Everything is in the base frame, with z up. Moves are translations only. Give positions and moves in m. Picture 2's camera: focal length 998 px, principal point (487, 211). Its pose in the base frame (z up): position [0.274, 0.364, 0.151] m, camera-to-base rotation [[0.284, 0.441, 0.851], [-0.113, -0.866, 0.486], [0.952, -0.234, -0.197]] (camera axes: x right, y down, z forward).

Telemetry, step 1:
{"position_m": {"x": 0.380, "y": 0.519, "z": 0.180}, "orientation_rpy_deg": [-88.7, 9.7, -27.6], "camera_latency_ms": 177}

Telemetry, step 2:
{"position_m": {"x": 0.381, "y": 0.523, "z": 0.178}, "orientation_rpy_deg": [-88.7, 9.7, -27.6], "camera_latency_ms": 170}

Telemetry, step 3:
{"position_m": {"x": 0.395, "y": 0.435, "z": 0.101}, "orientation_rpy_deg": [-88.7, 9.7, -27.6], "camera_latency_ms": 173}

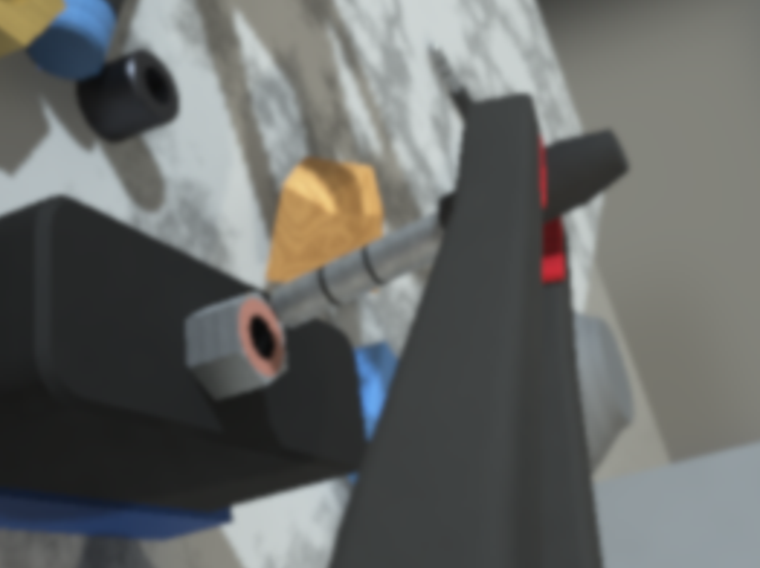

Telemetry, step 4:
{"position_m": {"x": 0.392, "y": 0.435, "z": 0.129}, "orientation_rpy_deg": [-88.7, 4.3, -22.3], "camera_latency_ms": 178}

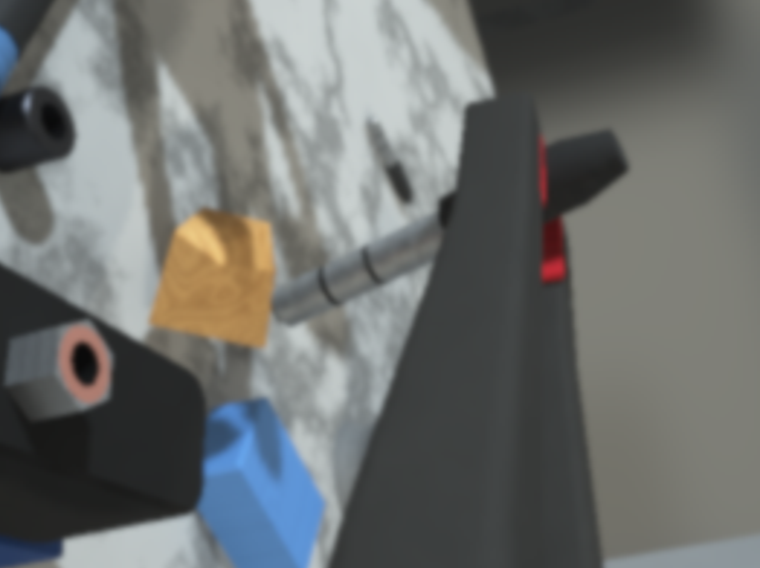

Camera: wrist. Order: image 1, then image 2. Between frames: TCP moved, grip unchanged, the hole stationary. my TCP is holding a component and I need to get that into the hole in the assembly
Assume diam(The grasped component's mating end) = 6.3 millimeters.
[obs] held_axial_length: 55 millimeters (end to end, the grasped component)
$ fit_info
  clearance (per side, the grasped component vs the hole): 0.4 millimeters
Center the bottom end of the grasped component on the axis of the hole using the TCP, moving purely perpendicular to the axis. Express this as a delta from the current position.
{"x": -0.001, "y": -0.002, "z": 0.000}
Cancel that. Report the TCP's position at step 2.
{"x": 0.381, "y": 0.523, "z": 0.178}
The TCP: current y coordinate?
0.435
